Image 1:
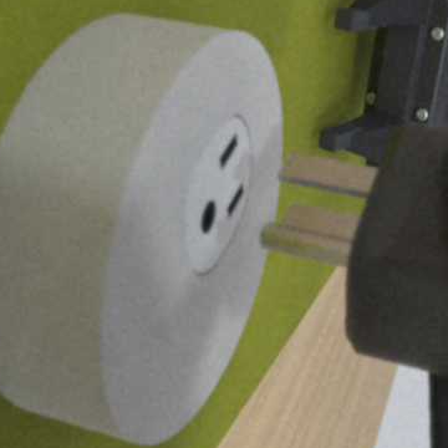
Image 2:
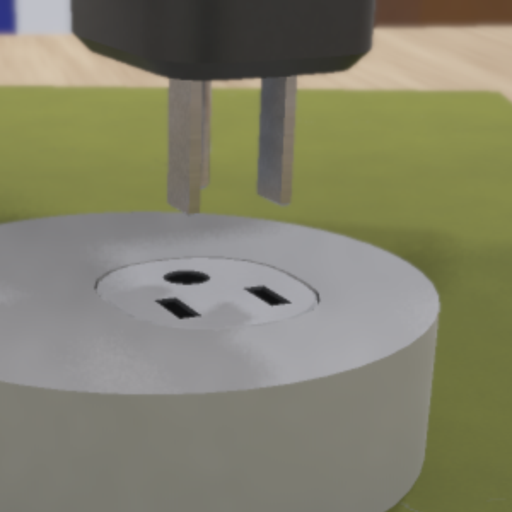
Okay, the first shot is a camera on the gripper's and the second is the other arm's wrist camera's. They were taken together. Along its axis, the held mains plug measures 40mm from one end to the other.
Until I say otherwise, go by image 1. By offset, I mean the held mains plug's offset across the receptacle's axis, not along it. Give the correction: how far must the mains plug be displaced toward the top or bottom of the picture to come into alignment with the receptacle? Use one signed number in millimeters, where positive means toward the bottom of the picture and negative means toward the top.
-0.8 mm

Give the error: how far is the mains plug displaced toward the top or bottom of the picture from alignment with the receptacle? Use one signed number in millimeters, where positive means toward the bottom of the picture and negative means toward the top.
+0.8 mm

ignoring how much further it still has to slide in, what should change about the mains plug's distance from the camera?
make it farther
